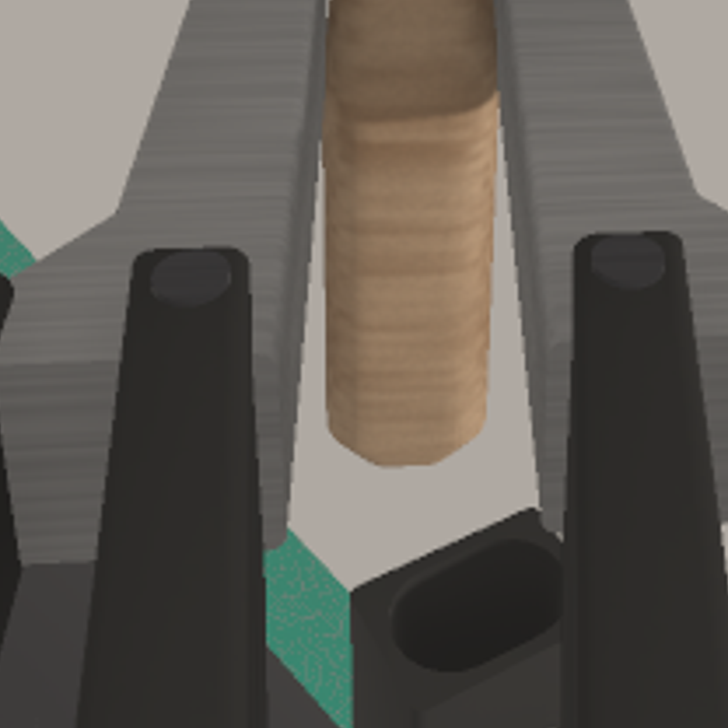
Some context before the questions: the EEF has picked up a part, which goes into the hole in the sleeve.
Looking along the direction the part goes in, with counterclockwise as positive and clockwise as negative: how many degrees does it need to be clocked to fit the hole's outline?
26°
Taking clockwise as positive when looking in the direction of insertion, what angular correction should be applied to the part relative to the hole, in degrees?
-26°
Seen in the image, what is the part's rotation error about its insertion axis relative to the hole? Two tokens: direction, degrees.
clockwise 26
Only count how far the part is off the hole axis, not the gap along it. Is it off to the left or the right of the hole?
left
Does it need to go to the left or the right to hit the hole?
right
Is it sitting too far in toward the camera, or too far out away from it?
Too far out away from it
